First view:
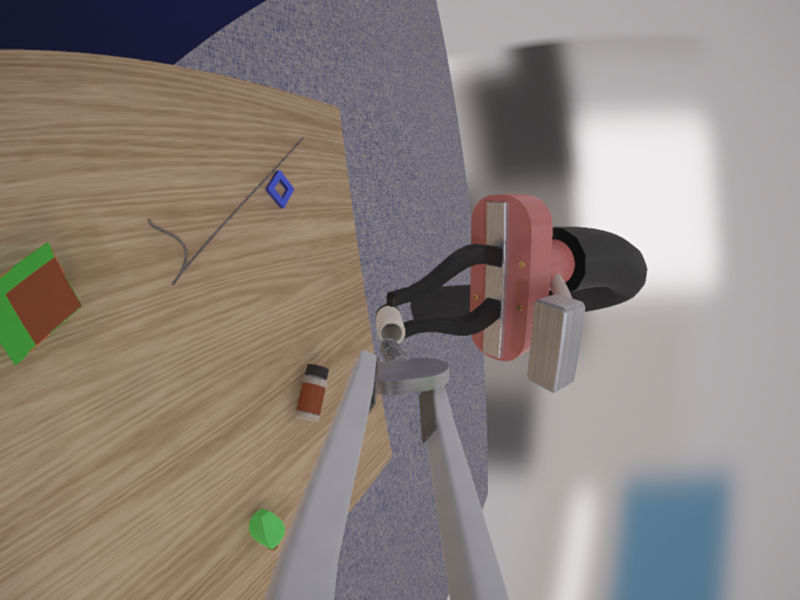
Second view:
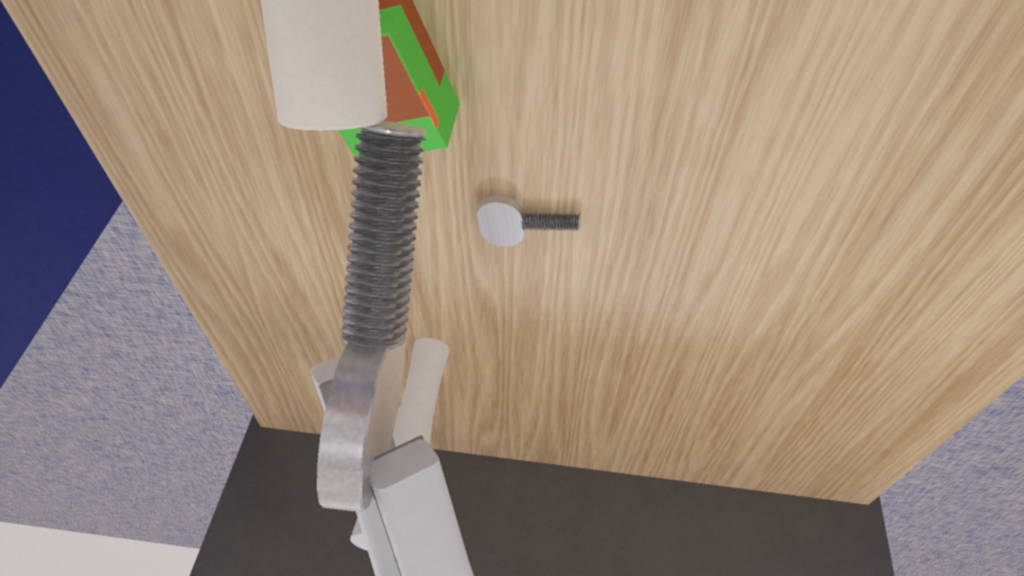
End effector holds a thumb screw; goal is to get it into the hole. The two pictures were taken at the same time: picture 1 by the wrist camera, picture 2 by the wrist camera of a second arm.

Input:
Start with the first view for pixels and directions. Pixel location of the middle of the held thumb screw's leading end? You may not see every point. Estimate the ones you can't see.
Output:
(389, 347)
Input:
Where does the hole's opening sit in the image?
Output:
(391, 333)
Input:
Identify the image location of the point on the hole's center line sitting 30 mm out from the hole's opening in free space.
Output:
(396, 358)
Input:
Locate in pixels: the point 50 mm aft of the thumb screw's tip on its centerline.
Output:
(409, 380)
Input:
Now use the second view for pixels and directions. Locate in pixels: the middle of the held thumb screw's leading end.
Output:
(391, 125)
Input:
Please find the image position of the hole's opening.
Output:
(333, 120)
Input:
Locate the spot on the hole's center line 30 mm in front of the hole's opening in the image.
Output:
(355, 318)
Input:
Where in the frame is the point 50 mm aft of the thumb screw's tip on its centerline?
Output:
(364, 441)
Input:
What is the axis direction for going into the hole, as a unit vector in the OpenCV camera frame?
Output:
[0.00, -0.91, -0.40]
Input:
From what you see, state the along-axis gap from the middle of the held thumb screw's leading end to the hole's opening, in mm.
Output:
1.0 mm
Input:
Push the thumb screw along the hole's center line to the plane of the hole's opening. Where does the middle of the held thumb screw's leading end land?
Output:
(391, 118)
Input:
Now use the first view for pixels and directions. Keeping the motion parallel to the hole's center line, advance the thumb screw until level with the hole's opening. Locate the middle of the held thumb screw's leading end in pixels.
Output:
(388, 346)
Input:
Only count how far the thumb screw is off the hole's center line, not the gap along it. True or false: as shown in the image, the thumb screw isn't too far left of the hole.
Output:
False
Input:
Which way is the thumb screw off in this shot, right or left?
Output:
It's off to the left.
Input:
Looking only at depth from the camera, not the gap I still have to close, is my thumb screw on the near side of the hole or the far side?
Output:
It's on the far side.
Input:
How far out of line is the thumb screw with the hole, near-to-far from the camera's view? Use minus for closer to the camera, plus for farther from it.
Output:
+7.2 mm
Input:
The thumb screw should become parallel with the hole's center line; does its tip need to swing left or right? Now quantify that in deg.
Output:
right, 7°
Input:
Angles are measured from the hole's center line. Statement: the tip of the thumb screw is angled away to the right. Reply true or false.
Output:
false
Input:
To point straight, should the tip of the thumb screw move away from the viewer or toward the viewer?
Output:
toward
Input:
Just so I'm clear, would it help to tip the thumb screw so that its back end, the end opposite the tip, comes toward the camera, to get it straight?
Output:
No
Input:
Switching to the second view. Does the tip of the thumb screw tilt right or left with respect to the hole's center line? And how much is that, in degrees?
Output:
right, 10°
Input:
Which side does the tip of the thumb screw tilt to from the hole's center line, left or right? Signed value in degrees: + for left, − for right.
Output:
-10
